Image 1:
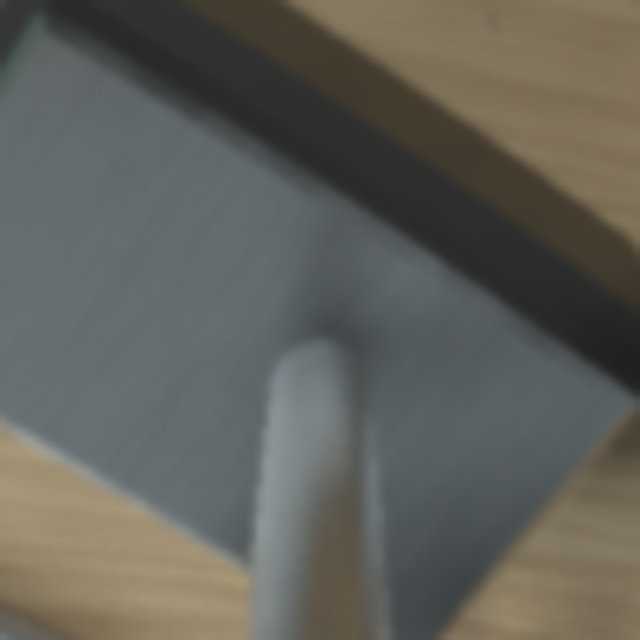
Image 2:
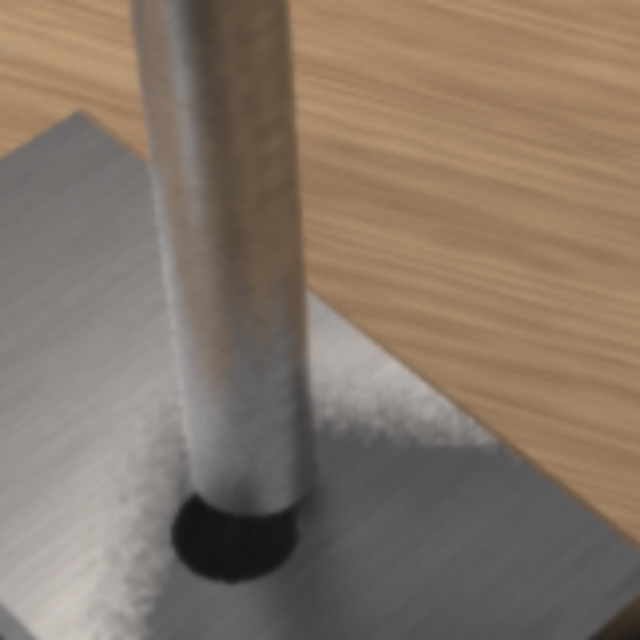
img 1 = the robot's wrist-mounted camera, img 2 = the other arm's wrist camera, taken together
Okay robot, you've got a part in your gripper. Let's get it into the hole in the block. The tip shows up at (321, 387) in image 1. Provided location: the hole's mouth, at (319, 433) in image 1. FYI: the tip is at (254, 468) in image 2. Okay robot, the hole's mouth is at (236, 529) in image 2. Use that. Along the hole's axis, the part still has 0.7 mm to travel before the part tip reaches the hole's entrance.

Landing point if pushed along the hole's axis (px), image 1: (321, 384)
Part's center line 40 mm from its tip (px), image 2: (213, 43)

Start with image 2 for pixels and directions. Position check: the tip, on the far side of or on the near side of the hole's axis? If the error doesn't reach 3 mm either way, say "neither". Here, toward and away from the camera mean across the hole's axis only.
Far side

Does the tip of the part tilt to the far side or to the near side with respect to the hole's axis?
Near side

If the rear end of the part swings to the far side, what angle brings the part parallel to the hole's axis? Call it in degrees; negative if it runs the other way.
-6
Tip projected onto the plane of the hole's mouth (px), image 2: (255, 474)
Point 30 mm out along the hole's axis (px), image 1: (316, 553)

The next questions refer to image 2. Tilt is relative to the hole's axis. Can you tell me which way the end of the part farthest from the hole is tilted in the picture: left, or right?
Right

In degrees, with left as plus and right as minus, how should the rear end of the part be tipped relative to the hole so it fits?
+3°
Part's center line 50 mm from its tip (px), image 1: (318, 538)
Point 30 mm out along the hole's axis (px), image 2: (187, 266)
